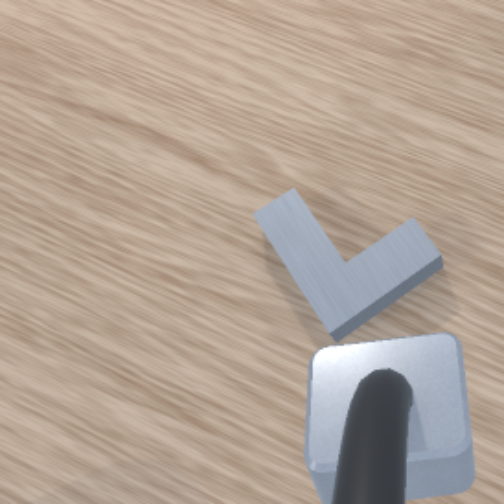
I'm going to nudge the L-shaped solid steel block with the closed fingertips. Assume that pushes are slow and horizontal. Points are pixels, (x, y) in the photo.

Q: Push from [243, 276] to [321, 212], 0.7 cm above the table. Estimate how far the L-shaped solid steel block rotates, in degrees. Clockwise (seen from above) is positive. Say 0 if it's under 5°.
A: 41
